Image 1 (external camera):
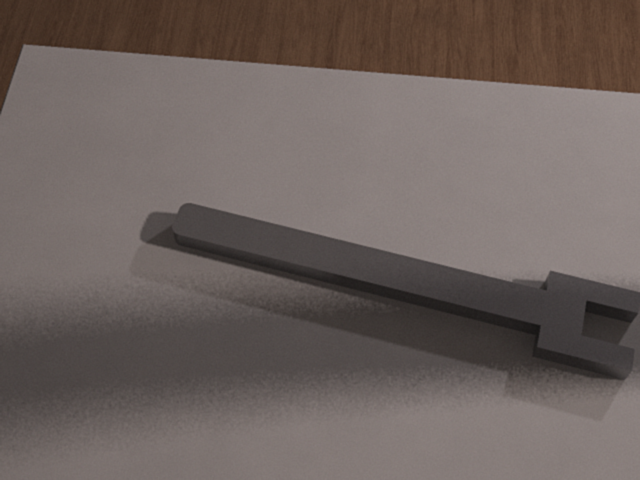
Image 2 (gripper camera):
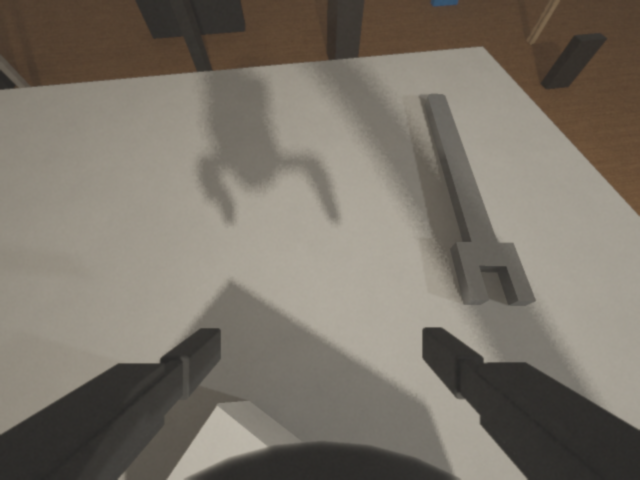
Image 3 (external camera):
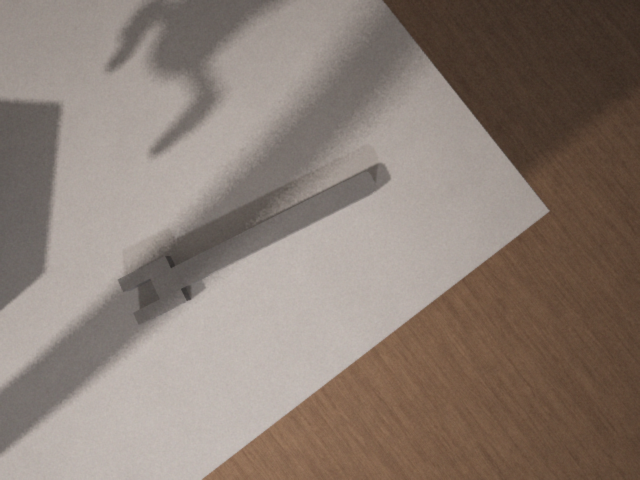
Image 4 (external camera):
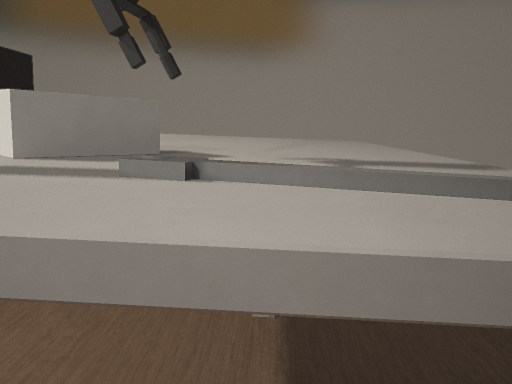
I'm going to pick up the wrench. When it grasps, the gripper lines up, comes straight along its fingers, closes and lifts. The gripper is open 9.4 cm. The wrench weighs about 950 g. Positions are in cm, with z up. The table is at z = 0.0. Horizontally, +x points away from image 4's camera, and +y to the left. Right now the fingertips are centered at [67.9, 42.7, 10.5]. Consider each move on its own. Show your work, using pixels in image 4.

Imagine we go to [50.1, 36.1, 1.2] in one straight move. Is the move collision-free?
Path of the gripper's tip: [159, 71] to [190, 163]
Height above the table: 10.5 cm to 1.2 cm
Nothing is in the way.
Answer: Yes.

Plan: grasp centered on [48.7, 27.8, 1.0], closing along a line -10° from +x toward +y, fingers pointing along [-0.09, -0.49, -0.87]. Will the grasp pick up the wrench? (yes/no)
Open fingertips: [284, 178] and [296, 166]
Their height above the table: 1.0 cm
Way in: clear.
The fingers overlap it by 0.9 cm from their tips.
Width at the pads: 2.5 cm
Once gripped, the pads press on it head-on.
Weight: about 950 g
Center of mass: [289, 174]
The pads can hold that.
Answer: yes

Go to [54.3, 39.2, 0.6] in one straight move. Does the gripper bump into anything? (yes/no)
Path of the gripper's tip: [159, 71] to [163, 164]
Height above the table: 10.5 cm to 0.6 cm
After 15.1 cm, a finger hits the wrench at [128, 157].
Answer: yes

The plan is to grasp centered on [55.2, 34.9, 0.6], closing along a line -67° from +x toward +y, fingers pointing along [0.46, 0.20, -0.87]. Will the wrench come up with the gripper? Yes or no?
Open fingertips: [160, 165] and [255, 165]
Their height above the table: 0.6 cm
Way in: a finger hits the wrench at [161, 156].
Answer: No

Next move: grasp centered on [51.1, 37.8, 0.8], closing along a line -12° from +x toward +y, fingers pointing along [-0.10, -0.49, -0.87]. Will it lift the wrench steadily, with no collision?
Open fingertips: [147, 171] and [191, 161]
Their height above the table: 0.8 cm
Way in: clear.
The fingers overlap it by 1.1 cm from their tips.
Width at the pads: 5.4 cm
Once gripped, the pads press on it head-on.
Weight: about 950 g
Center of mass: [289, 174]
That's more twist than the pads can resist.
Answer: No

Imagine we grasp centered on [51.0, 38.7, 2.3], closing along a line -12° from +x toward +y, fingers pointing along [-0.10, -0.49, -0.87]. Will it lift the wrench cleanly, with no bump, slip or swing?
Open fingertips: [133, 150] and [181, 145]
Their height above the table: 2.3 cm
Way in: clear.
Between the pads: nothing. They close 0.7 cm short of it.
Answer: No

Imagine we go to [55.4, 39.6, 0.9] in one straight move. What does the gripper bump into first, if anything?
Path of the gripper's tip: [159, 71] to [161, 160]
Height above the table: 10.5 cm to 0.9 cm
After 15.3 cm, a finger hits the wrench at [128, 157].
Answer: The wrench
